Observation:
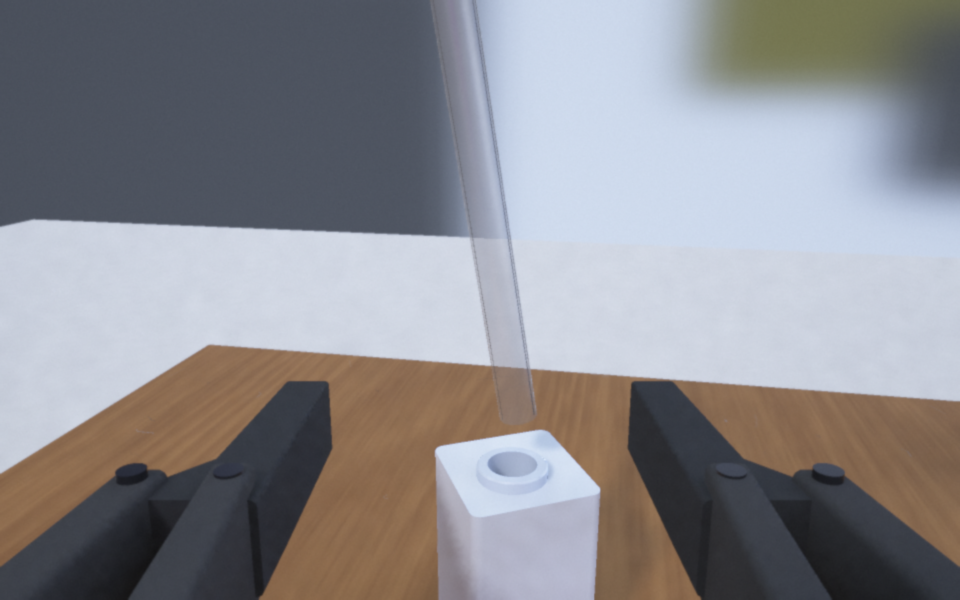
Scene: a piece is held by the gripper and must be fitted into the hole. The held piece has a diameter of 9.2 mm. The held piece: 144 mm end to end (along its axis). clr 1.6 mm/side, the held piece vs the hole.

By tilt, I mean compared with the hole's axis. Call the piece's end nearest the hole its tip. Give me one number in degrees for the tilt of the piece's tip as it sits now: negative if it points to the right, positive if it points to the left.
-9°
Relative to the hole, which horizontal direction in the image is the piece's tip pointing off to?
Right
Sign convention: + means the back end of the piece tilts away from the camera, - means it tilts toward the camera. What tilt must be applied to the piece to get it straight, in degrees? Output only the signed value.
+3
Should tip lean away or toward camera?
toward
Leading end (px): [518, 415]
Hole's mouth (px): [512, 463]
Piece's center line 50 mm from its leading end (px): [487, 218]
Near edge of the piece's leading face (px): [518, 424]
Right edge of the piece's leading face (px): [536, 413]
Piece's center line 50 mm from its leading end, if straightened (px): [521, 213]
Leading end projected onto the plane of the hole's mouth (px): [517, 461]
